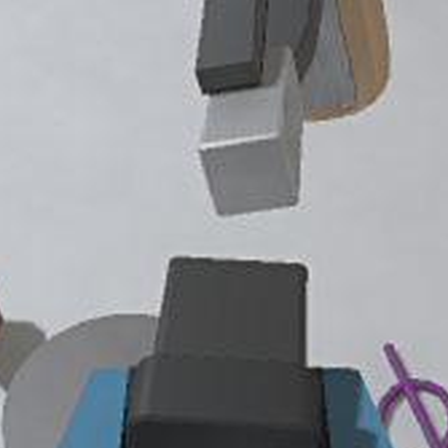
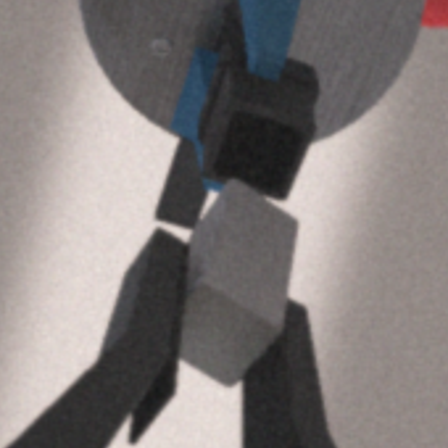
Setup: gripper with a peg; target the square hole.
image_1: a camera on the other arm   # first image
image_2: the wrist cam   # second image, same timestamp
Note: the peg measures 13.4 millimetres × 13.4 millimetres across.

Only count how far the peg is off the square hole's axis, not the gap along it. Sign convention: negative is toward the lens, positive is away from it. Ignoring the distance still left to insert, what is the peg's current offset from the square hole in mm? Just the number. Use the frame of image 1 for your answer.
2.5
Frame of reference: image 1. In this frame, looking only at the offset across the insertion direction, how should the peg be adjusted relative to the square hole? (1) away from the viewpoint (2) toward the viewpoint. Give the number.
2
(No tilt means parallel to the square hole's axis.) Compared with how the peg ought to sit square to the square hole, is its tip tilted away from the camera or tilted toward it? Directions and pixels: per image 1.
Toward it
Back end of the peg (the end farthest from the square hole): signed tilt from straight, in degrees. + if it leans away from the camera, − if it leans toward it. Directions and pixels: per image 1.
7°
